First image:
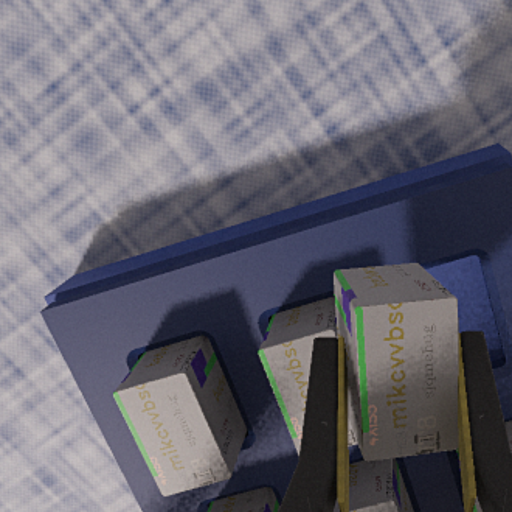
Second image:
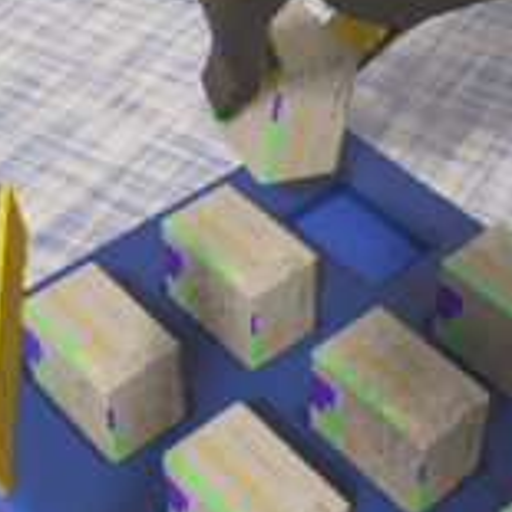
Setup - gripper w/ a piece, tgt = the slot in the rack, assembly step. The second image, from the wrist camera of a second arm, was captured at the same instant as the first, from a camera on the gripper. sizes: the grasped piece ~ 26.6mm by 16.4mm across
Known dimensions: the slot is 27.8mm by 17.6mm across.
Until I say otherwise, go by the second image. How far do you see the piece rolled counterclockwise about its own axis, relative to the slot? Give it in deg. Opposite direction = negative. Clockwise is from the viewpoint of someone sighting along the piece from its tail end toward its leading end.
-15

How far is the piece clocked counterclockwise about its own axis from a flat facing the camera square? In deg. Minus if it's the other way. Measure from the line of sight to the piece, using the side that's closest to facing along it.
+32

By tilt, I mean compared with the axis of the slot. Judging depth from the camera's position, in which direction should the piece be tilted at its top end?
Toward the camera's position

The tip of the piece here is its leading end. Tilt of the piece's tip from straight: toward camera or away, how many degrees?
Toward, 7°

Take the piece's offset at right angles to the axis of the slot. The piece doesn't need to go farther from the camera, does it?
Yes, it does.
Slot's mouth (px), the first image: [456, 324]
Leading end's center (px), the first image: [380, 334]
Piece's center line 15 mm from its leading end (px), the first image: [396, 361]
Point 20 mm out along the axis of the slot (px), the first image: [467, 359]
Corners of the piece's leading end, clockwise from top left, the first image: [332, 270], [419, 262], [423, 393], [342, 403]
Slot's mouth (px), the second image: [357, 224]
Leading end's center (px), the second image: [266, 139]
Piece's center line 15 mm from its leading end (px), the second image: [278, 74]
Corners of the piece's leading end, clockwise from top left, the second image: [200, 108], [273, 97], [336, 171], [259, 185]
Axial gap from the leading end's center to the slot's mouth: 0.024 m
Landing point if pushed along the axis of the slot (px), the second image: [267, 227]
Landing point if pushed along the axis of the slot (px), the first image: [379, 295]
